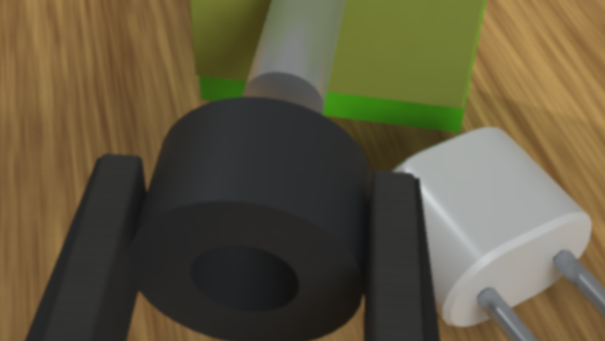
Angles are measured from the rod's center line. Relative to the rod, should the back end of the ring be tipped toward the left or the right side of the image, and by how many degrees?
Toward the left side, 3 degrees
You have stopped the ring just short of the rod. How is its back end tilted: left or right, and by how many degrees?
Right, 3°
